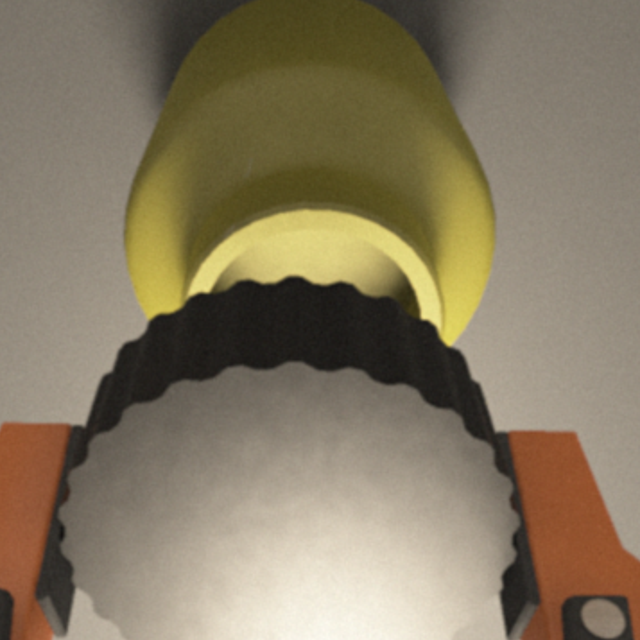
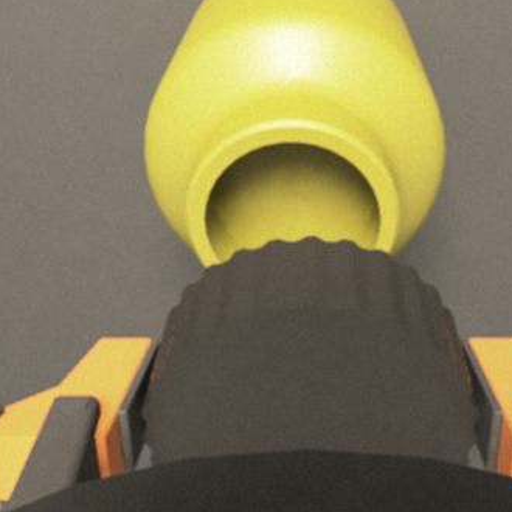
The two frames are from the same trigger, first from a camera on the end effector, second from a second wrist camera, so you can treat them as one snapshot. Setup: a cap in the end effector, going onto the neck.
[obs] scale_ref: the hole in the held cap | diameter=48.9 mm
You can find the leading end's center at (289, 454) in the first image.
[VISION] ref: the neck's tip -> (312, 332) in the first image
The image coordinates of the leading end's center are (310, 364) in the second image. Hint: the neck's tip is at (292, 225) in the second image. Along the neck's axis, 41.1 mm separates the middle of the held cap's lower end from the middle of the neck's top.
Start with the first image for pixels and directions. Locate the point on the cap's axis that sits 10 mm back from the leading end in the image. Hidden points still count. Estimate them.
(289, 505)
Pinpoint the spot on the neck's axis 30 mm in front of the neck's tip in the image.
(315, 435)
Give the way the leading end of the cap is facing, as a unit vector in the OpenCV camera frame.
[0.00, -0.62, 0.78]
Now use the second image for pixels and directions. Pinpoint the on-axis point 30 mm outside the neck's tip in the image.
(289, 304)
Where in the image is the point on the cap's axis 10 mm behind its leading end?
(310, 402)
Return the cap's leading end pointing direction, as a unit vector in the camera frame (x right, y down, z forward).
[0.00, -0.60, 0.80]
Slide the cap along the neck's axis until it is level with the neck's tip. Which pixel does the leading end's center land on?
(310, 245)
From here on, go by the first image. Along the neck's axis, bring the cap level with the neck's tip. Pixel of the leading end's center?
(290, 305)
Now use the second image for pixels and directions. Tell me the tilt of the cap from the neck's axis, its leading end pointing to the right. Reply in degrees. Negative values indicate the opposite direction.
0
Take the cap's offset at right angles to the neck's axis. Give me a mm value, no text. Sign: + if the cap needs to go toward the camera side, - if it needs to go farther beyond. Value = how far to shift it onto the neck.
5.3
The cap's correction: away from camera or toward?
Toward the camera.
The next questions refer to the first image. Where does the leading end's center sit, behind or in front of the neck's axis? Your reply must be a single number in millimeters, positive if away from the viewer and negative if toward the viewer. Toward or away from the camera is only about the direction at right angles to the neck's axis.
-5.6
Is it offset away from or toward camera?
Toward
